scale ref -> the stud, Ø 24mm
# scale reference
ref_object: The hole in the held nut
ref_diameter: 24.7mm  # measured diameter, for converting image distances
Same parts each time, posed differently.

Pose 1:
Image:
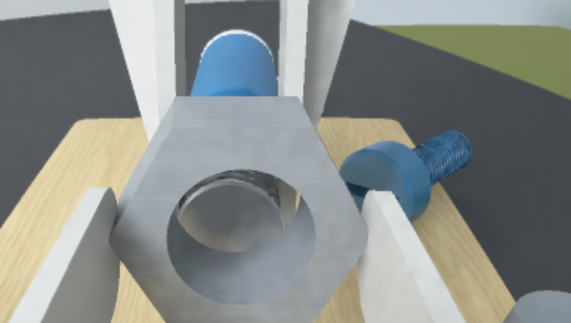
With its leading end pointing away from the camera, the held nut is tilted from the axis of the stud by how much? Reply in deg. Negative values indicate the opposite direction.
0
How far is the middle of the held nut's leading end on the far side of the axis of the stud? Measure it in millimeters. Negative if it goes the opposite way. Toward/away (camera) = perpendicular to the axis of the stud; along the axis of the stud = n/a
-12
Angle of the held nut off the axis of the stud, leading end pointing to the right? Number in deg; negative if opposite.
-3
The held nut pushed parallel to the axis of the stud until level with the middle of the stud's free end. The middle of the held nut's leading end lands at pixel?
(236, 181)
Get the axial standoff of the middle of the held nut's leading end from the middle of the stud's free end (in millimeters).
7

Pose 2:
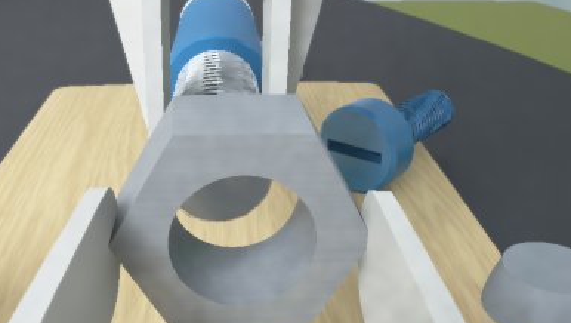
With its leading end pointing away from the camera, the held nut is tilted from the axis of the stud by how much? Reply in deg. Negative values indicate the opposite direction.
-2
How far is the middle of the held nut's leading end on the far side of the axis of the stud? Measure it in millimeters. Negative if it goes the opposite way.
0
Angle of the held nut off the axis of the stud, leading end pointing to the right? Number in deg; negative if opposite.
-2
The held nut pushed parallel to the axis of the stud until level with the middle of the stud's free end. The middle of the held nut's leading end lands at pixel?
(233, 171)
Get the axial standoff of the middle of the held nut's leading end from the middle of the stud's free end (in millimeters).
10
